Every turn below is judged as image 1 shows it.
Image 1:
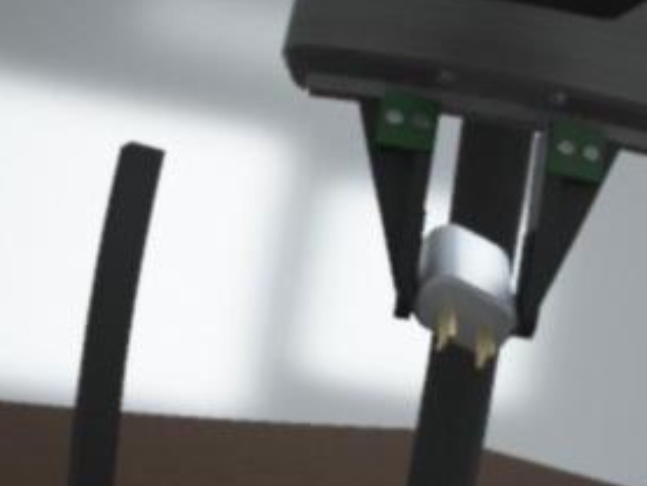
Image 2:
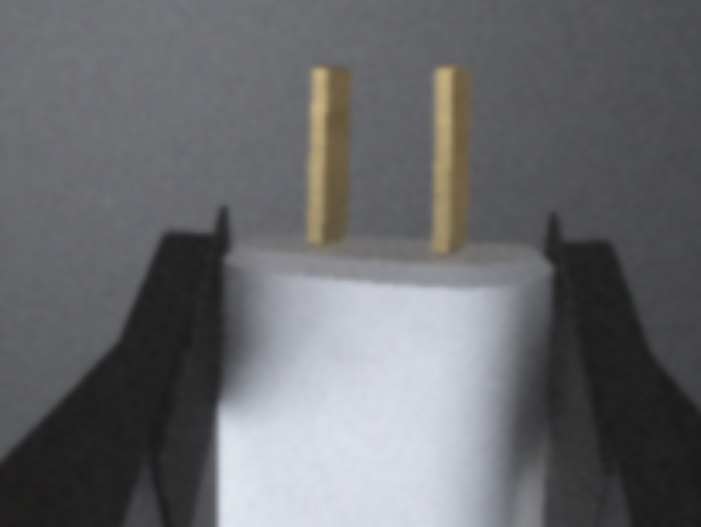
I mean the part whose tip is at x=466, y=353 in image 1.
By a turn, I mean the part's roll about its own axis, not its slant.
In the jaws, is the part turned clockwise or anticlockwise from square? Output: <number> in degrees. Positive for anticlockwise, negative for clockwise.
-20
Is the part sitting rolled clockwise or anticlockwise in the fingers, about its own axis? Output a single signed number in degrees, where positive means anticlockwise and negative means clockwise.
-20
